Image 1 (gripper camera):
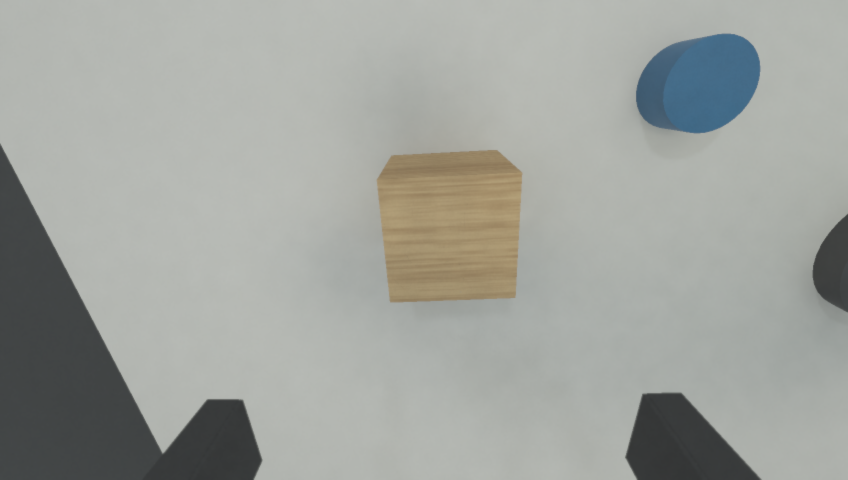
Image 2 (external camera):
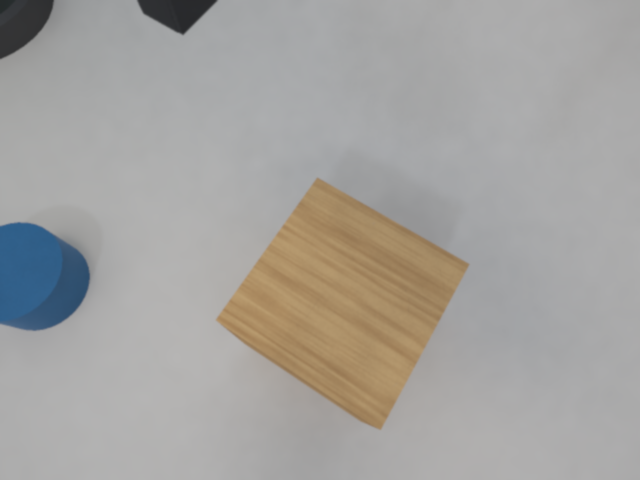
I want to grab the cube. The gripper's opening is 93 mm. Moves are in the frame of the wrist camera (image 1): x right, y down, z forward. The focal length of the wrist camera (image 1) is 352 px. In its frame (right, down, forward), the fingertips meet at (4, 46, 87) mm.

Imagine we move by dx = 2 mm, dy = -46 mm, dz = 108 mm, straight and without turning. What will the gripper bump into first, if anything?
Nothing

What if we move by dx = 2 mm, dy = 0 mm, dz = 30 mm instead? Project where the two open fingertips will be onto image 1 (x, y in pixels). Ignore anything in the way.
(302, 382) and (585, 378)

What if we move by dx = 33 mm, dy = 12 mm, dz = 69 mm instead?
(402, 372) and (614, 369)

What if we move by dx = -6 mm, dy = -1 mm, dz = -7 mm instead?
(215, 442) and (624, 438)
